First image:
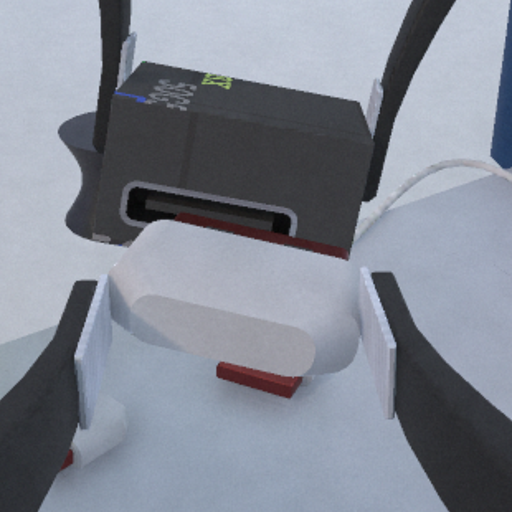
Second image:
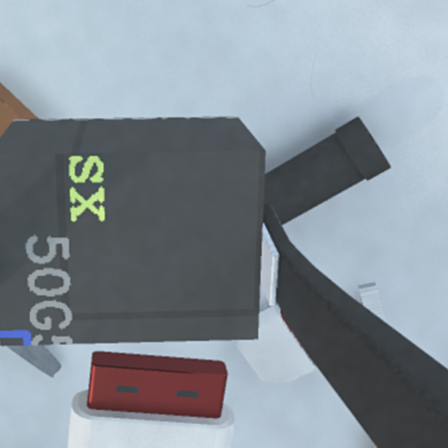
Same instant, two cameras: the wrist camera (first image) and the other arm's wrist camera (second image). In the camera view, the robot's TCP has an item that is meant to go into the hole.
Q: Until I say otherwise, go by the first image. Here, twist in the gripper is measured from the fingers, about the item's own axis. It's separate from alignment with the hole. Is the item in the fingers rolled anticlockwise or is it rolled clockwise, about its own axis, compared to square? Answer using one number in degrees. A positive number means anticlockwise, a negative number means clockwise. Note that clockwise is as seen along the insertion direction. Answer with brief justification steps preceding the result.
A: Across its leading end, its midline runs from (175, 226) to (346, 264)
Square in the fingers, that would run from (173, 242) to (348, 248)
So it's rolled about 11° clockwise
Answer: -11
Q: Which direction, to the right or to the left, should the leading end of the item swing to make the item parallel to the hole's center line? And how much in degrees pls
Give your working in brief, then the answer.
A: Leading end at (260, 245)
30 mm back along its center line: (228, 318)
If it were straight, that would be at (254, 324)
The difference has a component of 25.9 px to the left
At about 7.27 px/mm, that's 25.9 / 7.27 = 3.6 mm
Its back end leans asin(3.6 / 30) = 7° that way, so its leading end points to the right
Answer: Left, 7 degrees
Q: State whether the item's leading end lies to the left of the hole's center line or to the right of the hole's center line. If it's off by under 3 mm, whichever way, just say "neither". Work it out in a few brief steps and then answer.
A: Leading end at (260, 245), hole at (208, 216)
Gap along the axis ≈ 15.4 mm
Pushed straight in, it lands at (262, 215)
Its miss has a component of 52.6 px to the right
Scale that way ≈ 5.41 px/mm
Offset = 52.6 / 5.41 = 9.7 mm
Answer: Right
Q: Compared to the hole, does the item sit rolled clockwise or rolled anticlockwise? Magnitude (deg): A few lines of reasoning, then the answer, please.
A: Across its leading end, its midline runs from (175, 226) to (346, 264)
Matched to the hole, that would run from (174, 226) to (346, 264)
So it's rolled about 0°
Answer: 0 degrees
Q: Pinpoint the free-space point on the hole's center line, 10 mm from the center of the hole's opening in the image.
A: (204, 235)
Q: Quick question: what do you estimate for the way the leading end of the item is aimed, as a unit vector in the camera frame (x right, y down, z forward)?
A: [0.12, -0.25, 0.96]
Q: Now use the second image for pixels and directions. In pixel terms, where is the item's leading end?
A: (159, 362)
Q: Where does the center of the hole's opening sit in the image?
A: (114, 294)
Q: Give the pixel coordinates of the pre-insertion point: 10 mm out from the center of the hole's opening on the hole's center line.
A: (114, 335)
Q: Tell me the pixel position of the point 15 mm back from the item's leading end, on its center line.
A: (151, 421)
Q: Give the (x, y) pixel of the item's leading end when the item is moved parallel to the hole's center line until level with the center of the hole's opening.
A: (159, 298)
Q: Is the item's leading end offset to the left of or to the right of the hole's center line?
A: Right
